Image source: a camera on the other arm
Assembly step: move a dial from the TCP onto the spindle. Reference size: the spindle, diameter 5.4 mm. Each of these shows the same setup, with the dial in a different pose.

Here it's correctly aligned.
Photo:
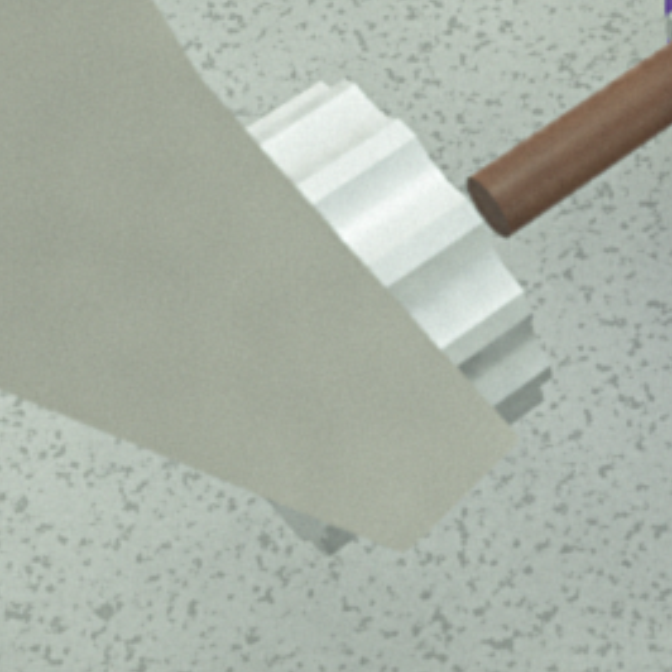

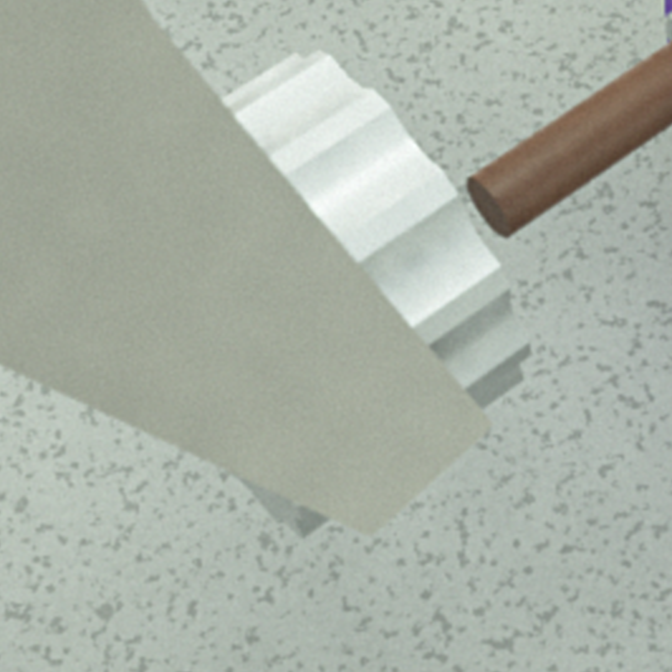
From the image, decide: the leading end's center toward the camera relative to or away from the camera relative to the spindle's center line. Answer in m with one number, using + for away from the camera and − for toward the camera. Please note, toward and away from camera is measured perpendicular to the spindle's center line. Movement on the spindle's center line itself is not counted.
-0.0020
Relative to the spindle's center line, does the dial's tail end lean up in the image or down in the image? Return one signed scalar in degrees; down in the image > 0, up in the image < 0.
0
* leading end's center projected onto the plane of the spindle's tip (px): [476, 176]

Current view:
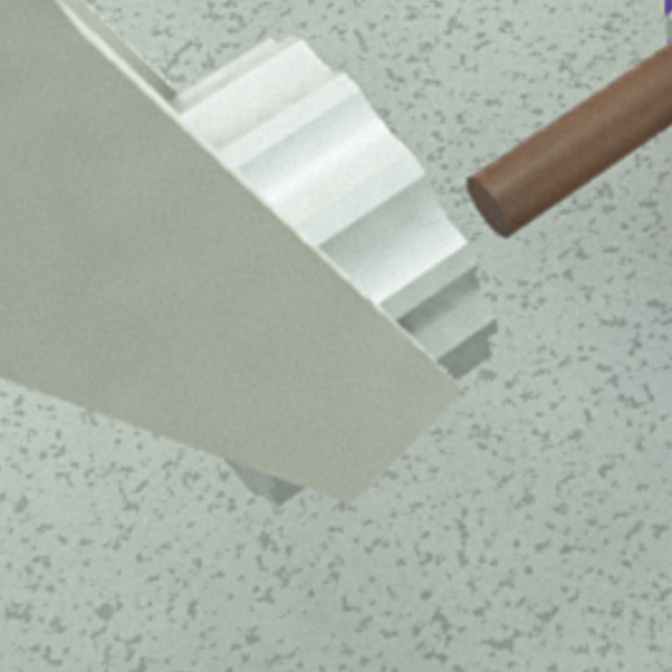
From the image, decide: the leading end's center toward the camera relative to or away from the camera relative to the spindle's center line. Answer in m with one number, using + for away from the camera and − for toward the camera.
0.0031
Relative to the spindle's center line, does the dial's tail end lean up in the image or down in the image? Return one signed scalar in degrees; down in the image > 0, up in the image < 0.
0
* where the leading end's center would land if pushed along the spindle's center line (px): [442, 161]

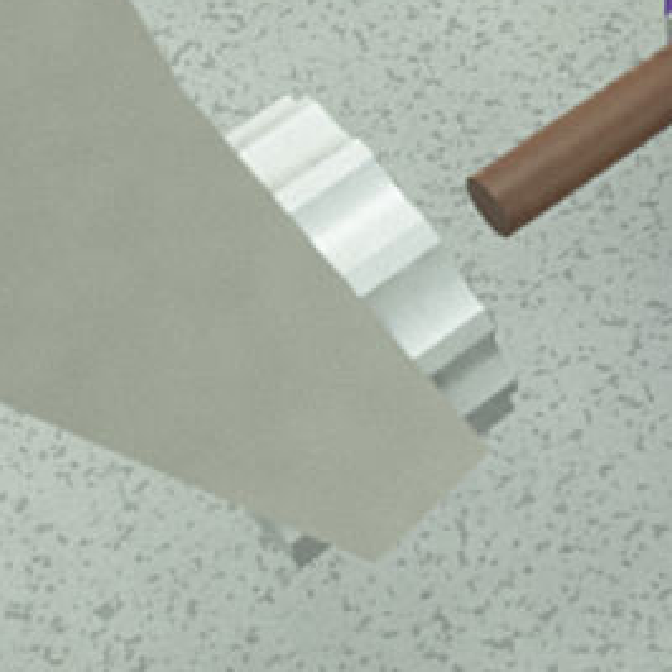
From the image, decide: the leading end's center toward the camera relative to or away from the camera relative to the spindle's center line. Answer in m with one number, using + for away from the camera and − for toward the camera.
0.0013
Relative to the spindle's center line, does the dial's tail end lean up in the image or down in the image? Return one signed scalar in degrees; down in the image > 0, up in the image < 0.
1
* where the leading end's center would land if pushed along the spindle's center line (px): [479, 204]
